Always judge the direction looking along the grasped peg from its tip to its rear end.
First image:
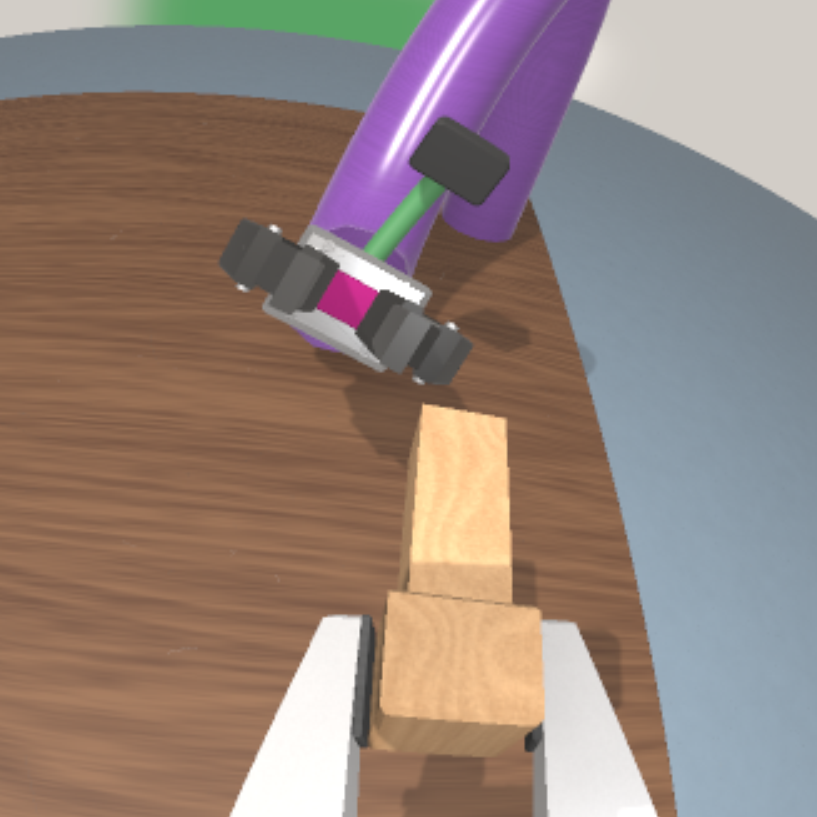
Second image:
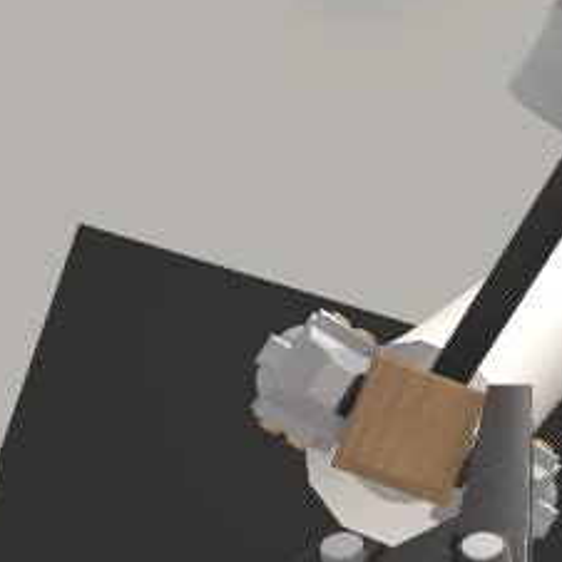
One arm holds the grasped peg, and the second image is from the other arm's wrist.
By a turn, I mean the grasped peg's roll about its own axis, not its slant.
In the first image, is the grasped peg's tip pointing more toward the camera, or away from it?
away
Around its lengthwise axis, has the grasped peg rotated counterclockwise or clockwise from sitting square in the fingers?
counterclockwise
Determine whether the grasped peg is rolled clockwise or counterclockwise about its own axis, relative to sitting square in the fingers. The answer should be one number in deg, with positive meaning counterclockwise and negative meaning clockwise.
11
